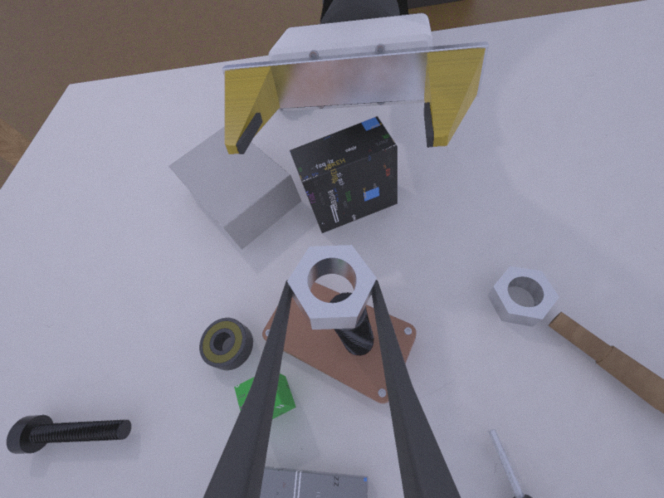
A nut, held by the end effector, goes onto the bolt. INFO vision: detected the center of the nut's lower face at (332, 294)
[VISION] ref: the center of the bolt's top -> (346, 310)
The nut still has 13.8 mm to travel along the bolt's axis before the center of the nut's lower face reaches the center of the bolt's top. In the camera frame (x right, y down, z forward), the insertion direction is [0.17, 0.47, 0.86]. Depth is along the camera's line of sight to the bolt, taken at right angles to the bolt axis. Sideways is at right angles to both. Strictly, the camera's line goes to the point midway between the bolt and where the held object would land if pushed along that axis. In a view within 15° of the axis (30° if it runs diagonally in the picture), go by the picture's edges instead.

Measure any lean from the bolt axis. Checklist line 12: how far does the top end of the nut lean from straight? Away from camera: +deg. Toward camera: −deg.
-4.2°
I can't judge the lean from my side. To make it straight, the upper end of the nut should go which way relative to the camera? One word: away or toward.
away
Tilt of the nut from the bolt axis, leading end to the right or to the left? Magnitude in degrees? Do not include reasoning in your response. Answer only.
9.0 deg left
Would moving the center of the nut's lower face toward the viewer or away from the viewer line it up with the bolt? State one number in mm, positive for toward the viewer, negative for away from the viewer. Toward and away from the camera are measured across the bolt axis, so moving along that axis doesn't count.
+4.9
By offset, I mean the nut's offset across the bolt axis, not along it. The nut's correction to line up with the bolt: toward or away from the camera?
Toward
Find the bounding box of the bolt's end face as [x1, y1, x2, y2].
[327, 292, 364, 328]
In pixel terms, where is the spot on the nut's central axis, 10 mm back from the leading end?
(332, 286)
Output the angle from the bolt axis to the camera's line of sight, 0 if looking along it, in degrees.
19.8
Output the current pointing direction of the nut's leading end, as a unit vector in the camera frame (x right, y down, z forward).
[0.00, 0.48, 0.88]
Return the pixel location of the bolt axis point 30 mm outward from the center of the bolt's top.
(336, 287)
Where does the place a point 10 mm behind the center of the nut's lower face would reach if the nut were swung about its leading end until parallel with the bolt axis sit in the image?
(328, 286)
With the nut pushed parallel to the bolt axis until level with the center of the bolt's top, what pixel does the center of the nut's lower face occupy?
(336, 304)
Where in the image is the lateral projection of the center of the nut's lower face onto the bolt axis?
(341, 300)
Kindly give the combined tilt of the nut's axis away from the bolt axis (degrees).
9.9
